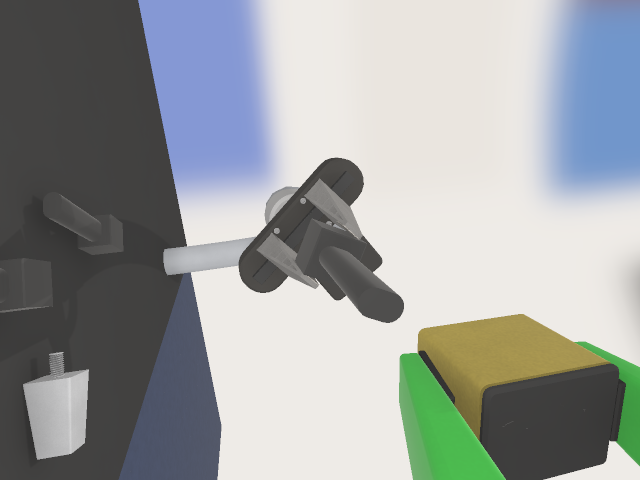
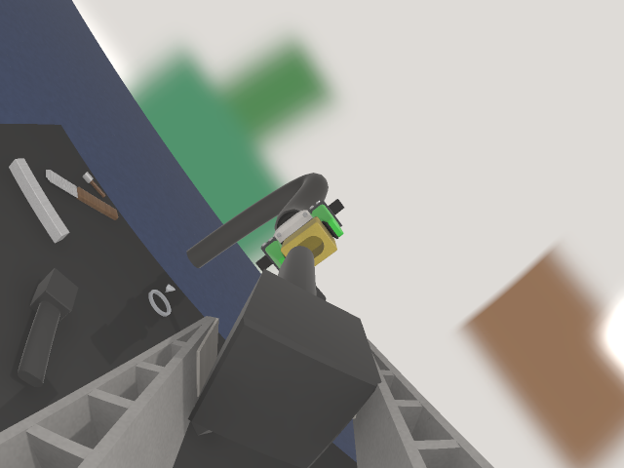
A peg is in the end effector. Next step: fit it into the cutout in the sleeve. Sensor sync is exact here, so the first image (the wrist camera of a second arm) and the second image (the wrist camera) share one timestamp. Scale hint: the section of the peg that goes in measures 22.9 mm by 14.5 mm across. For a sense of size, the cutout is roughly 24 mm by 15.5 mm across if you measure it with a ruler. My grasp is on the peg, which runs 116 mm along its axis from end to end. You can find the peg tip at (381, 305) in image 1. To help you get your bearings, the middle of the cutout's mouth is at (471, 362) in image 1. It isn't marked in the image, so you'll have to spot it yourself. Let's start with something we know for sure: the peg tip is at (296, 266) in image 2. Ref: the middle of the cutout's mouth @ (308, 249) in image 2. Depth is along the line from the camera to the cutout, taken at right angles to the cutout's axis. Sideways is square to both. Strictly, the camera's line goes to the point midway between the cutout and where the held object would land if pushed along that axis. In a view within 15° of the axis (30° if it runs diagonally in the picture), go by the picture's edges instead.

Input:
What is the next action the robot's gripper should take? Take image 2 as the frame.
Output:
Twist the peg 24° clockwise, as seen from its rear end. Shift the peg 5.6 mm right and 8.7 mm down in the image. Then push it straight in.

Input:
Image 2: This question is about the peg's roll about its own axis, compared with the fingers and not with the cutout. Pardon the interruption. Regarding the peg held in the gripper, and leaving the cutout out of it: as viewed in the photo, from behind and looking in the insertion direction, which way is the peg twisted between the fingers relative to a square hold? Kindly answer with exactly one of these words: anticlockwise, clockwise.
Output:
clockwise

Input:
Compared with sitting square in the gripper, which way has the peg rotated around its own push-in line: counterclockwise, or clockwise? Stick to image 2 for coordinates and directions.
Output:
It has rotated clockwise, by 21 degrees.
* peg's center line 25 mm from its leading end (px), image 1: (363, 287)
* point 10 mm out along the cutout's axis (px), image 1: (452, 346)
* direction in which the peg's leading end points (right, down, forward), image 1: [0.23, 0.21, -0.95]
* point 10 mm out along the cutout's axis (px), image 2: (308, 253)
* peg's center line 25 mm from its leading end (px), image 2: (294, 280)
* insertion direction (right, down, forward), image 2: [0.02, -0.20, 0.98]
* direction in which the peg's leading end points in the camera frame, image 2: [0.01, -0.18, 0.98]
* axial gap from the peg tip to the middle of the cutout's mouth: 70.3 mm
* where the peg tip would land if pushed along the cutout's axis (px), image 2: (301, 238)
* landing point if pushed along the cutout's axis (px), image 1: (471, 393)

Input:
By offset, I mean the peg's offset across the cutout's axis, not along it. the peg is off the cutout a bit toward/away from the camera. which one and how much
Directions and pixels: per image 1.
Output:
away, 7.9 mm

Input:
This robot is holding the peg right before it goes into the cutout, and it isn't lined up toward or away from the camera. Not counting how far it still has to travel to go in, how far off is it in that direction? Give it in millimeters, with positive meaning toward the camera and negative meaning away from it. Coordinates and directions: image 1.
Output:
-7.9 mm

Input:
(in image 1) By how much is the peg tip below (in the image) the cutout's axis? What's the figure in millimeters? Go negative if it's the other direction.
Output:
+6.6

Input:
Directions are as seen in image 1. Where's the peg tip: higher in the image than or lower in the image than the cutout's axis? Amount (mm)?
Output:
6.6 mm lower
